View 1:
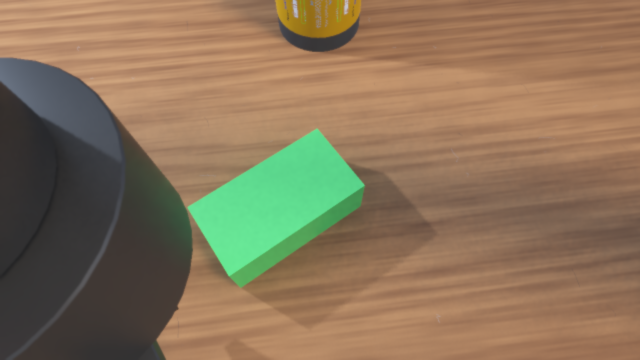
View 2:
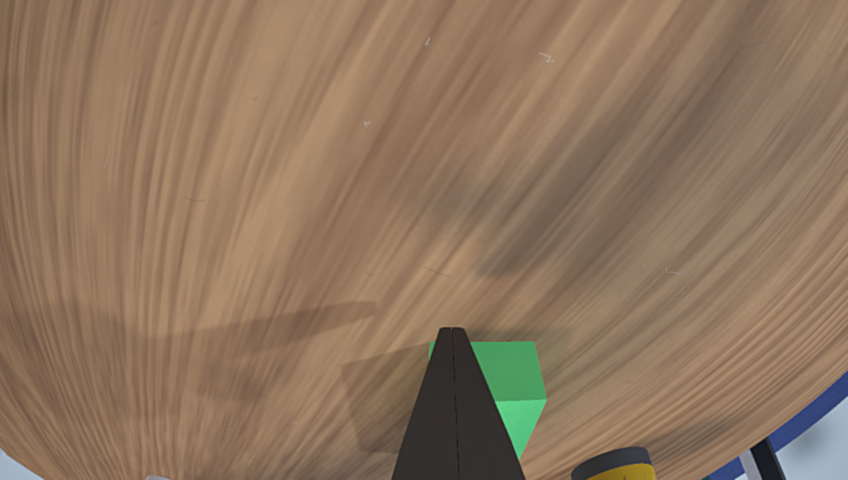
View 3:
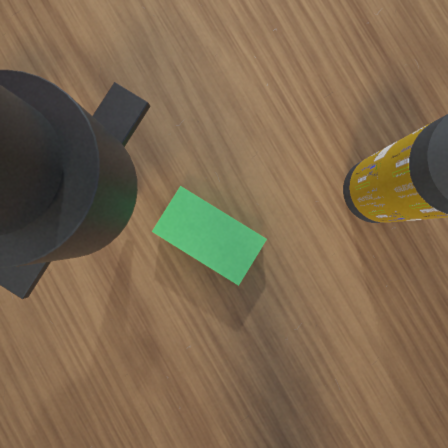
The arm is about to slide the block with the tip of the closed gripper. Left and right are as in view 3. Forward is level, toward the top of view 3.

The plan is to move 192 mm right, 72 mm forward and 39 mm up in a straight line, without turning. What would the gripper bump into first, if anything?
Nothing
